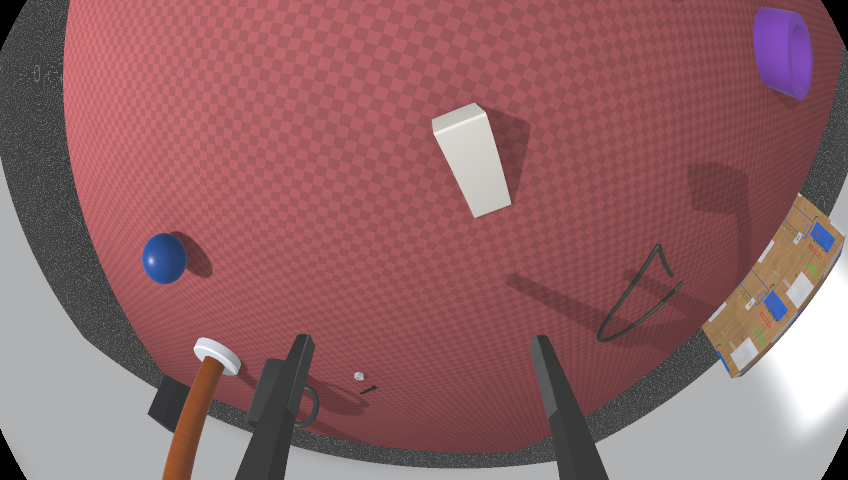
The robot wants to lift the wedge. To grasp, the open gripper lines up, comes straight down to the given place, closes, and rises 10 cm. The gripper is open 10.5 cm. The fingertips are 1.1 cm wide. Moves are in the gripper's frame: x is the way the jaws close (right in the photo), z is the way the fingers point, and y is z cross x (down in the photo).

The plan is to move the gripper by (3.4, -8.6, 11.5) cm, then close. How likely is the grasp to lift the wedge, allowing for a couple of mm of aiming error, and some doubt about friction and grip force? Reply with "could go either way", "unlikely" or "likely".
unlikely
